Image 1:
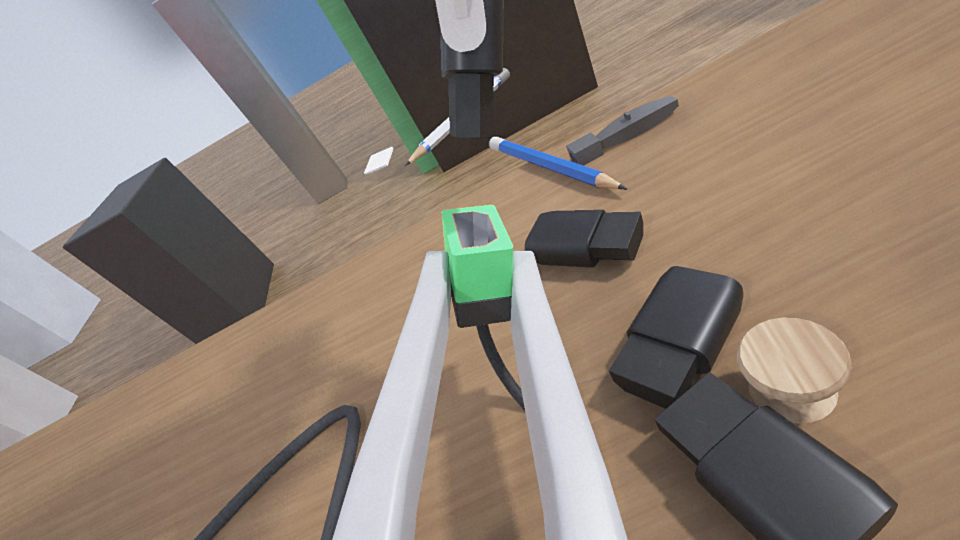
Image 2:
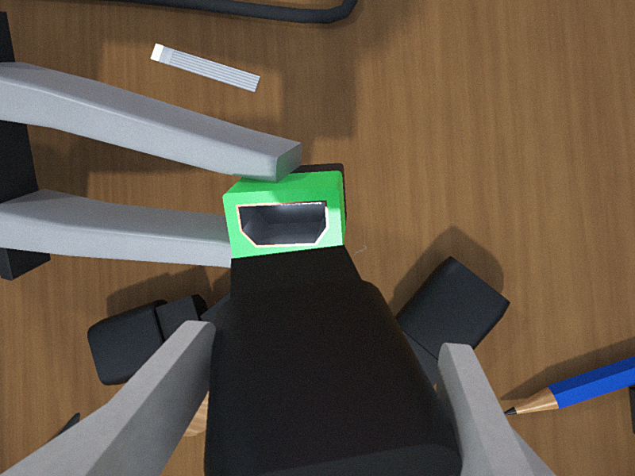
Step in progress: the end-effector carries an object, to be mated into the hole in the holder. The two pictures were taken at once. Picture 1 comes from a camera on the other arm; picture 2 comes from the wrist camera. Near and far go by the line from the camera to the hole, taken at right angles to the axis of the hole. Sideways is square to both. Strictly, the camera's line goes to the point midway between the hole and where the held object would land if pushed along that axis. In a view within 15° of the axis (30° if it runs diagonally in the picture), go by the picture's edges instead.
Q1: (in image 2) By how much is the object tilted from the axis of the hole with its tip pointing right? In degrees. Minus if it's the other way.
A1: -15
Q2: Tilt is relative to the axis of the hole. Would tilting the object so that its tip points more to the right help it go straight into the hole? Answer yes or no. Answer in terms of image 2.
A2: yes
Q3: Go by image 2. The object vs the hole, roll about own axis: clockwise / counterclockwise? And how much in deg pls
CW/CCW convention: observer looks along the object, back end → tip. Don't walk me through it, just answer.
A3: clockwise, 2 deg
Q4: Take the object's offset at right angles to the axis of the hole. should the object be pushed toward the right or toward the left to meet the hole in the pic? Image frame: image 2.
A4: toward the left
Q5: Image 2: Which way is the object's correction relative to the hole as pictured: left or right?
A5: Left
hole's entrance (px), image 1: [474, 227]
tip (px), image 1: [470, 136]
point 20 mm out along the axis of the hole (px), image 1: [472, 172]
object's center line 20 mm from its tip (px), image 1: [470, 68]
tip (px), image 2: [290, 274]
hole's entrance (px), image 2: [283, 224]
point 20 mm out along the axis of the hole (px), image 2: [268, 254]
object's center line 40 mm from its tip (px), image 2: [323, 421]
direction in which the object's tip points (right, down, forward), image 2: [-0.17, -0.42, 0.89]
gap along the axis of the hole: 29.4 mm
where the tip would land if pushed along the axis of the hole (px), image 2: [307, 226]
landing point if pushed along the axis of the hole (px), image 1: [474, 218]
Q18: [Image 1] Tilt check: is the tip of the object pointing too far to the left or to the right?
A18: left
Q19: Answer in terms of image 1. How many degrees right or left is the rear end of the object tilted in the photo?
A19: 2° right.
